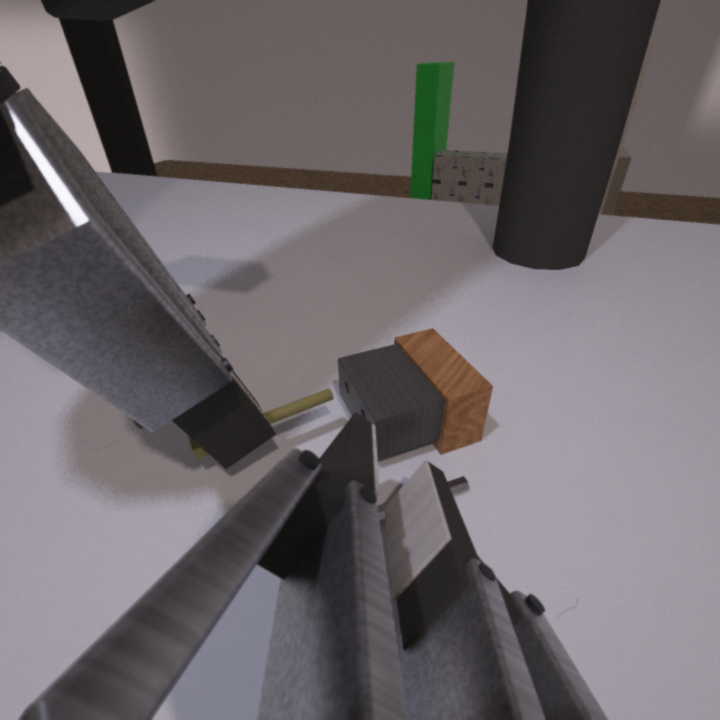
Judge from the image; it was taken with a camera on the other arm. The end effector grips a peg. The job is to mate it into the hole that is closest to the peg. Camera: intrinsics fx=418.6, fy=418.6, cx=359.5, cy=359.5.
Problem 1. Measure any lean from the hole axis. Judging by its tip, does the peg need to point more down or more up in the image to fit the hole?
down

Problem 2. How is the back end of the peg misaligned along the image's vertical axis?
Tilted down

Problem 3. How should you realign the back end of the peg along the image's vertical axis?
Tilt it up

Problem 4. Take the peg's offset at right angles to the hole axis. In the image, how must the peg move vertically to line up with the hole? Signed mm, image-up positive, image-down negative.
+1 mm

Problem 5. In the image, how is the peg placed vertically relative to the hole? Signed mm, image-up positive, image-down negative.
-1 mm

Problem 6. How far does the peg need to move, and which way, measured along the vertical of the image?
1 mm toward the top

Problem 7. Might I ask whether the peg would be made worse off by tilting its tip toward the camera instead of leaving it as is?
No

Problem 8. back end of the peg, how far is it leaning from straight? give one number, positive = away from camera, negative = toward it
-6°

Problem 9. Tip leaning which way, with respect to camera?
Away from the camera.
